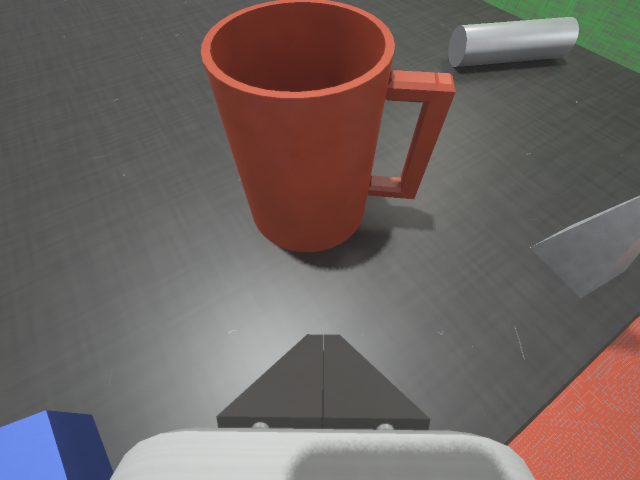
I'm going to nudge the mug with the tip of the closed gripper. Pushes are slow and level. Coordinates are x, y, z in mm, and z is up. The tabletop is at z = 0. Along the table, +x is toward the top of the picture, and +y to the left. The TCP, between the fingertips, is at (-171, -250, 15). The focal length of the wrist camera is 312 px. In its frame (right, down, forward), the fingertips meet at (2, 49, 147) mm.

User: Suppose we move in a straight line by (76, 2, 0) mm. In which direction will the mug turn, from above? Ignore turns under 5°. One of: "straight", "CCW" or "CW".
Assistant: straight

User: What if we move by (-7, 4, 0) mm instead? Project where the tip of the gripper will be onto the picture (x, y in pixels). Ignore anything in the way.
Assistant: (315, 361)
